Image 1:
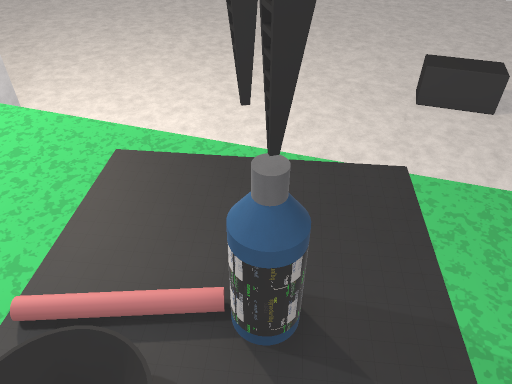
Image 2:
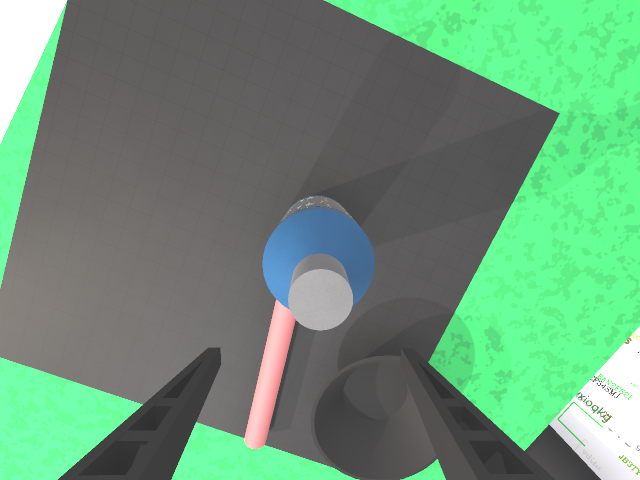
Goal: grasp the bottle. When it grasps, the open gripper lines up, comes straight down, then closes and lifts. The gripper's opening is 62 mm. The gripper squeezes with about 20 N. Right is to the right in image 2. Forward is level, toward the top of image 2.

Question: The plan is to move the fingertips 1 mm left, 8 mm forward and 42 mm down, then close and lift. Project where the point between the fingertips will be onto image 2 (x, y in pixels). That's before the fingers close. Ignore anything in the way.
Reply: [309, 291]

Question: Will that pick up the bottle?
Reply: Yes.

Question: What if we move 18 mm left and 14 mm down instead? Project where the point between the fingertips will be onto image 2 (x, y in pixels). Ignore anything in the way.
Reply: [264, 336]

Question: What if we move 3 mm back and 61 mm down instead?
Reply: [312, 297]

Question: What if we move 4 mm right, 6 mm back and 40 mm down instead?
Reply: [321, 320]

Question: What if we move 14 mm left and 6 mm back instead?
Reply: [272, 372]
